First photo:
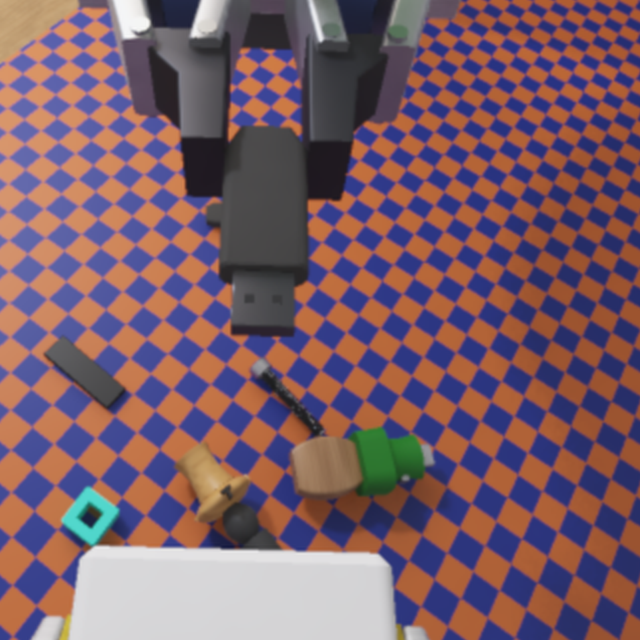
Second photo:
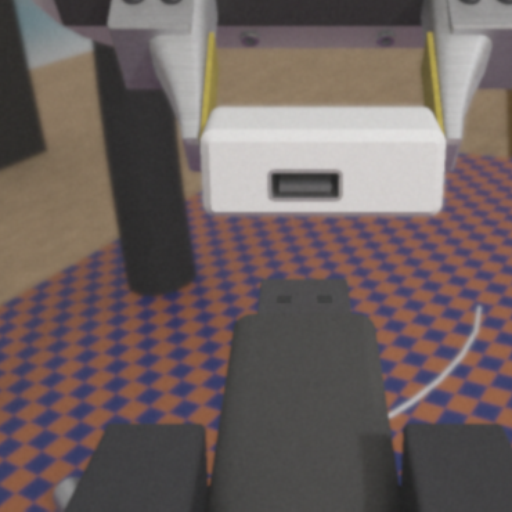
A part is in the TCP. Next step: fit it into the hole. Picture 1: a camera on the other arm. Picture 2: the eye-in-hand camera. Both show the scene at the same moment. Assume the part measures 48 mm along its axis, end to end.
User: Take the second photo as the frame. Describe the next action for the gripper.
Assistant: It's lined up and straight, so slide it straight in.
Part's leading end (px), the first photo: (262, 331)
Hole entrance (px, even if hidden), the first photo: (257, 560)
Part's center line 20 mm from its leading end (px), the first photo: (264, 241)
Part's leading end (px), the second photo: (304, 292)
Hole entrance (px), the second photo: (305, 185)
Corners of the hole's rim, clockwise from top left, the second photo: (271, 172), (339, 172), (339, 198), (271, 198)
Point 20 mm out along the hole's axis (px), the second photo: (305, 232)
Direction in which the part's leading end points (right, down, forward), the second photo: [0.00, -0.32, 0.95]
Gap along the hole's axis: 0.039 m
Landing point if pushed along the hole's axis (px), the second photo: (304, 185)
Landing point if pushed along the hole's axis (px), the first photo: (258, 560)
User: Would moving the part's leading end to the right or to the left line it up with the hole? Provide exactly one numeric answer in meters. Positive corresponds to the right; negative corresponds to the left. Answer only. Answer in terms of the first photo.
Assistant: 0.000
